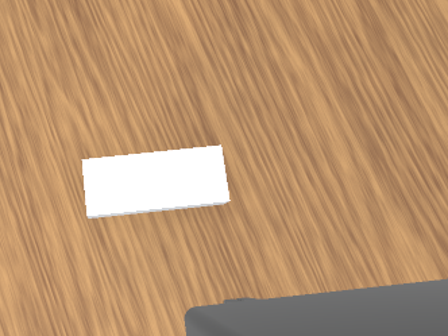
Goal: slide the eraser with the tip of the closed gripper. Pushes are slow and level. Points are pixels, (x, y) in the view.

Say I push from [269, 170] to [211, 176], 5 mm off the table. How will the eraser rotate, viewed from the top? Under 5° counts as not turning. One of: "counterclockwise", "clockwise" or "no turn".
no turn

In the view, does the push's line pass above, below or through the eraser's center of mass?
Through it

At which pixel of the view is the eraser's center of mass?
[154, 182]

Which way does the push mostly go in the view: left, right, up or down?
left
